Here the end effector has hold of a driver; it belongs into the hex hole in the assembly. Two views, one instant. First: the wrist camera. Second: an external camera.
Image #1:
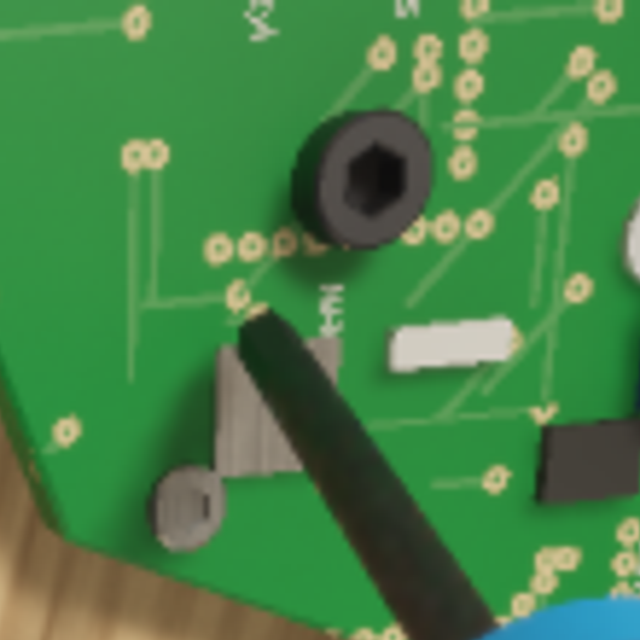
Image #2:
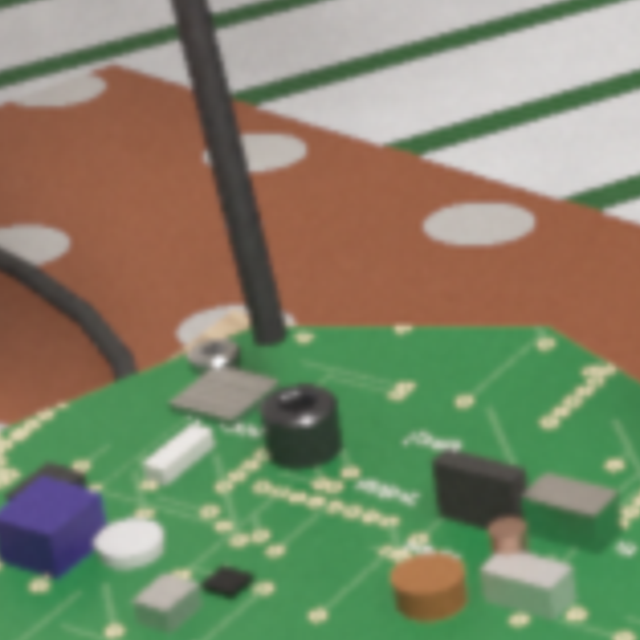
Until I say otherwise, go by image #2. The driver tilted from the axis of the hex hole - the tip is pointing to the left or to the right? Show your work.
Tip at (272, 341)
30 mm back along its center line: (212, 96)
If it were straight, that would be at (236, 109)
The difference has a component of 21.7 px to the left
At about 8.76 px/mm, that's 21.7 / 8.76 = 2.5 mm
Its tail end leans asin(2.5 / 30) = 5° that way, so its tip points to the right
Answer: Right
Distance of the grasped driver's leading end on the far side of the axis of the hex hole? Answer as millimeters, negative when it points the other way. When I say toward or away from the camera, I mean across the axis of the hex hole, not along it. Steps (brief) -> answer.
Image #2: tip at (272, 341), hex hole at (297, 401)
Image #1: tip at (262, 337), hex hole at (375, 180)
Let g be the gap along the axis, d the offset away from image #2's camera, and s the offset to the right in image #2
s ≈ -1.9 mm
In image #2 it looks 7.3 mm out along the axis: 0.87 g + 0.49 d = 7.3
In image #1 it looks -6.2 mm out along the axis: 0.33 g - 0.64 d - 0.7 s = -6.2
Solving: g = 1.4 mm, d = 12.5 mm
Answer: 12.5
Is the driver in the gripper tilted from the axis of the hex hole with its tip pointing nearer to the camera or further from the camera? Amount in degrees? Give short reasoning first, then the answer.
Tip at (272, 341)
30 mm back along its center line: (212, 96)
If it were straight, that would be at (236, 109)
The difference has a component of 20.5 px further from the camera
At about 3.68 px/mm, that's 20.5 / 3.68 = 5.6 mm
Its tail end leans asin(5.6 / 30) = 11° that way, so its tip points nearer to the camera
Answer: 11° nearer
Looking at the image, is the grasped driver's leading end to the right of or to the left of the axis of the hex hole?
Left
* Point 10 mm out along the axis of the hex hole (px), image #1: (425, 183)
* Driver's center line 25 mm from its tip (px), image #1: (334, 449)
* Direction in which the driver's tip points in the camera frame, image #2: [0.23, 0.96, 0.15]
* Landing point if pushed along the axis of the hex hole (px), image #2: (273, 352)
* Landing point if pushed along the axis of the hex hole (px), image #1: (257, 336)
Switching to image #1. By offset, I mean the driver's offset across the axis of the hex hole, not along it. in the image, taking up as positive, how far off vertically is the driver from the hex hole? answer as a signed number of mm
-11.0 mm
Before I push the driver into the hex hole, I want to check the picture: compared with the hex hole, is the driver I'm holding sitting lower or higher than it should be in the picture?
lower
